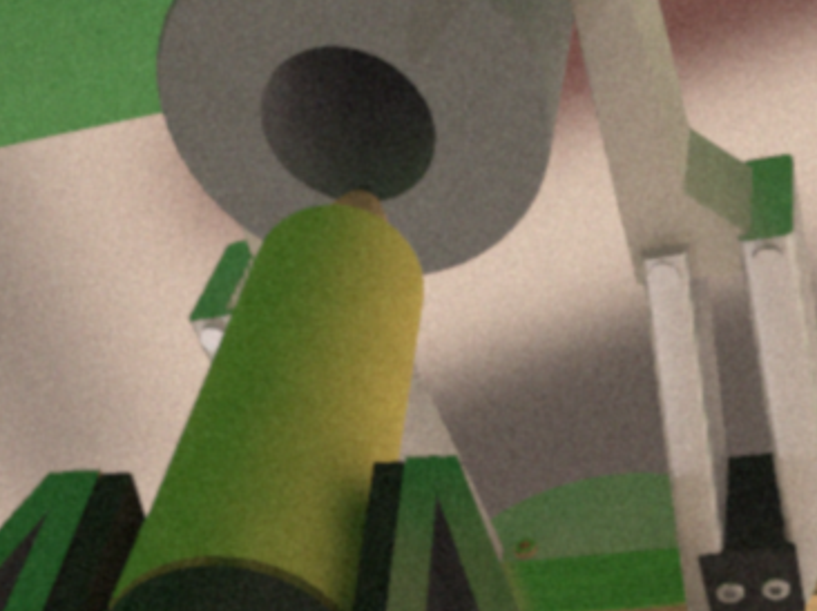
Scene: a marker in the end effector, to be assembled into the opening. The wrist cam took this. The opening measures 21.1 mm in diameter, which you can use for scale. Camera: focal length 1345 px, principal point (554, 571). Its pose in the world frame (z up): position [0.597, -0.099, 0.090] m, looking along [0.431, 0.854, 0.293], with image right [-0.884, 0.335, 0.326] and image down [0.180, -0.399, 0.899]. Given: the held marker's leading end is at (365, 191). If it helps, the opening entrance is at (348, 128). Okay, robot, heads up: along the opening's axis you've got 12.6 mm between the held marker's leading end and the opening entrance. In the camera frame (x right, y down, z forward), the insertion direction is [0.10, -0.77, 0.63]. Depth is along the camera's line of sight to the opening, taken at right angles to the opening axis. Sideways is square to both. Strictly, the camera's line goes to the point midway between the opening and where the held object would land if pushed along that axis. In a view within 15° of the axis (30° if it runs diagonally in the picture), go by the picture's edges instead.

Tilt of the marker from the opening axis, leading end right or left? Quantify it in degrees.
left, 0.3°

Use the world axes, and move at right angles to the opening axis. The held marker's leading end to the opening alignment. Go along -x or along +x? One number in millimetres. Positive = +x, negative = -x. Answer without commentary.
4.2

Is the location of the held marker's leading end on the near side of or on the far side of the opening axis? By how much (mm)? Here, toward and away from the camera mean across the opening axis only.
near side, 1.9 mm

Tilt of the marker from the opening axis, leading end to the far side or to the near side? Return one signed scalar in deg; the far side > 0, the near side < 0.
15.7

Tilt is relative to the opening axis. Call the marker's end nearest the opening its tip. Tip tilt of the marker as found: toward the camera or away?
As found, the tip is tilted 15.7° away from the camera.

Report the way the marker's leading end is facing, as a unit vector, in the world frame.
[0.25, 0.92, -0.30]

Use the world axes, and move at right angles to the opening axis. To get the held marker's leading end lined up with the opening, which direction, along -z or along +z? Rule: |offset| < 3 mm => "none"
none

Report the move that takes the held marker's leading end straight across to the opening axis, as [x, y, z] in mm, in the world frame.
[4.2, -1.0, -1.5]

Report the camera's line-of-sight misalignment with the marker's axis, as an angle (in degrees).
21.7°

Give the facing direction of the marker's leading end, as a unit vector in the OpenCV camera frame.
[-0.01, -0.59, 0.81]

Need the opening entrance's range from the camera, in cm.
17.1 cm

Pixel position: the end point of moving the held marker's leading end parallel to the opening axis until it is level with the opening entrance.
(385, 128)
